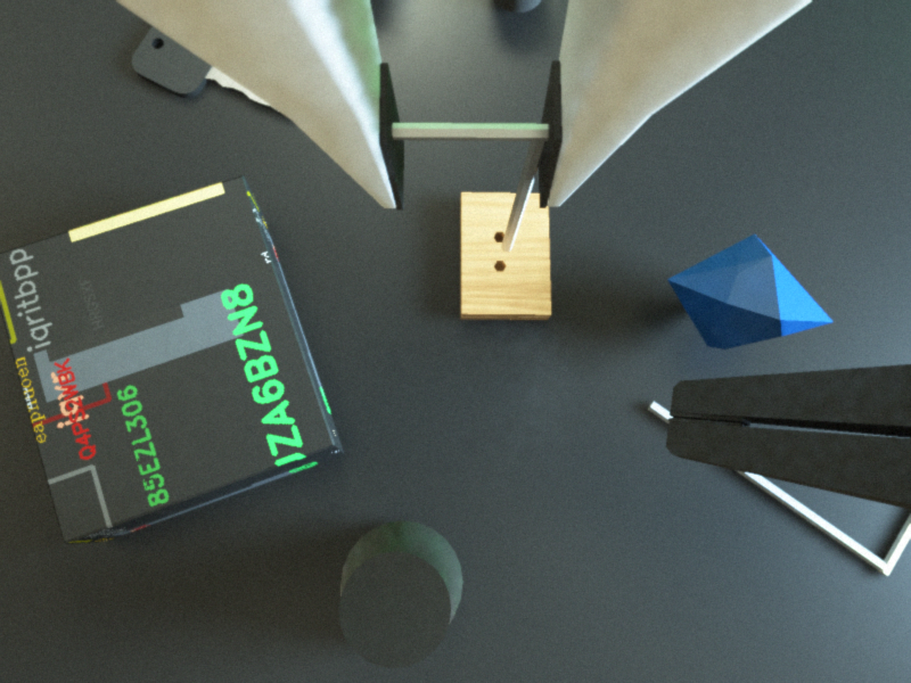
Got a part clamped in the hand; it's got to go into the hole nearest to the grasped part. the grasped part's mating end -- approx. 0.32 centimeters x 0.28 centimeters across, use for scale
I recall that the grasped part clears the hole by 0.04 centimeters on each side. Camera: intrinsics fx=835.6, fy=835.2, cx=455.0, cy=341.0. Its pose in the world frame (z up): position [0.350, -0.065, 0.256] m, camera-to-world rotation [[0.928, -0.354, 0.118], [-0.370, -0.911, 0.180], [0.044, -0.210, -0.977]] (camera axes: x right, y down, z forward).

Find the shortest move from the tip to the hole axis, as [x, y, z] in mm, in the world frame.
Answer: [0.0, 0.3, 0.0]
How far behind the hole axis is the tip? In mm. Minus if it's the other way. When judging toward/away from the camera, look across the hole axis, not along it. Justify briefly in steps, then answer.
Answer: Tip at [506, 247], hole at [499, 265]
Gap along the axis ≈ 18.9 mm
Pushed straight in, it lands at [500, 266]
Its miss has a component of 0.9 px toward the viewer
Scale that way ≈ 3.07 px/mm
Offset = 0.9 / 3.07 = 0.3 mm
So: -0.3
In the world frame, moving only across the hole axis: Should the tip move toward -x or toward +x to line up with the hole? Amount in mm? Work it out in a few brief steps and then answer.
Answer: Move to the right ≈ -0.2 mm, along [0.77, -0.64, 0.00]
Move away from the viewer ≈ 0.3 mm, along [0.64, 0.77, 0.00]
x: -0.2 × 0.77 + 0.3 × 0.64 = 0.0 mm
So: 0.0 mm
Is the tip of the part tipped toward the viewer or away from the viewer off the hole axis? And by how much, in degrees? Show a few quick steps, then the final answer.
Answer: If it were straight, the part would be seen about 19° from end-on
It's seen about 15° from end-on
Its back end leans 19 - 15 = 4° toward the viewer, so its tip points away from the viewer
So: 4 degrees away
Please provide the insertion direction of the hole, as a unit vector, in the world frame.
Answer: [0.00, 0.00, -1.00]
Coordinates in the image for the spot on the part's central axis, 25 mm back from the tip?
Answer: [513, 222]
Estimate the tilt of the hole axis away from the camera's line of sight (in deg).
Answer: 18
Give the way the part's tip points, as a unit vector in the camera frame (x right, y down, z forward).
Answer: [-0.02, 0.15, 0.99]
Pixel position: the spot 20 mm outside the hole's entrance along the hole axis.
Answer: [506, 245]
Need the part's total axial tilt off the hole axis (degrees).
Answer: 4
